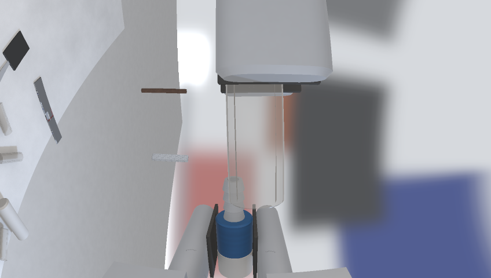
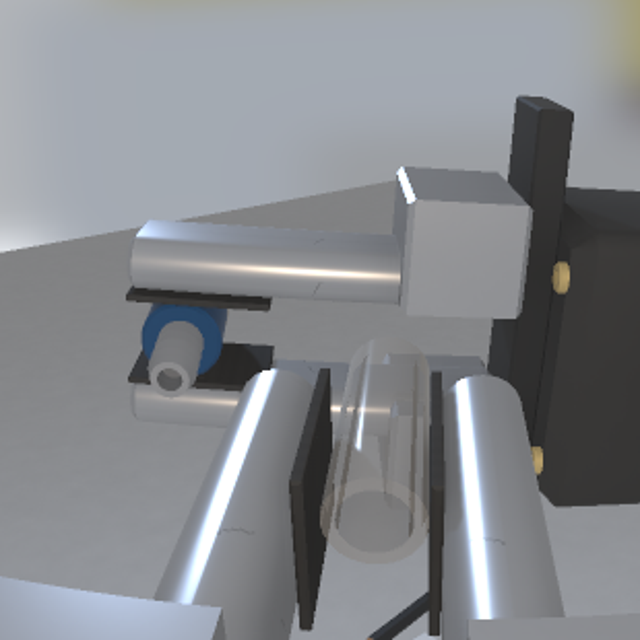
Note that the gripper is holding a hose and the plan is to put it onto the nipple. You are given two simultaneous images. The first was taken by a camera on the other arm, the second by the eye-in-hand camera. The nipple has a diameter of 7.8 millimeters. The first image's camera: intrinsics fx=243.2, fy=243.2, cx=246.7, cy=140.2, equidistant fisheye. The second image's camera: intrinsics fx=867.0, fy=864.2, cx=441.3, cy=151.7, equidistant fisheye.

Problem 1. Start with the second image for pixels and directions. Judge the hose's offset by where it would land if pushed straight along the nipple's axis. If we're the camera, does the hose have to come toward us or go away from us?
away from us
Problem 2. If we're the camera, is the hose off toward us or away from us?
toward us
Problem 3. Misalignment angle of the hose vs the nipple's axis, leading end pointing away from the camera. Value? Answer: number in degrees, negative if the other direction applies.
-2
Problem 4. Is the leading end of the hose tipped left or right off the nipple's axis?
Right
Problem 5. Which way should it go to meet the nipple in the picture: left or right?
Left
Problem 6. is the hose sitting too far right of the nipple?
yes
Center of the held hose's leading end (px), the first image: (256, 200)
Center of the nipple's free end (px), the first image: (233, 179)
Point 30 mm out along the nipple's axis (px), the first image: (232, 90)
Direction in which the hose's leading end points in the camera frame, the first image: [0.02, 1.00, 0.08]
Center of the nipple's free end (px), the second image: (169, 380)
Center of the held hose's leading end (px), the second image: (389, 372)
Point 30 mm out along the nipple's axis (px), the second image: (140, 483)
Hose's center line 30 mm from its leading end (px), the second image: (377, 487)
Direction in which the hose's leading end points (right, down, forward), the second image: [-0.01, -0.19, 0.98]
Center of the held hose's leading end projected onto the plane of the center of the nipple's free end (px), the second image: (383, 349)
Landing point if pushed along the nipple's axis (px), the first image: (255, 233)
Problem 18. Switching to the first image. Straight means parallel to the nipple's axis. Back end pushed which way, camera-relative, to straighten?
Toward the camera.
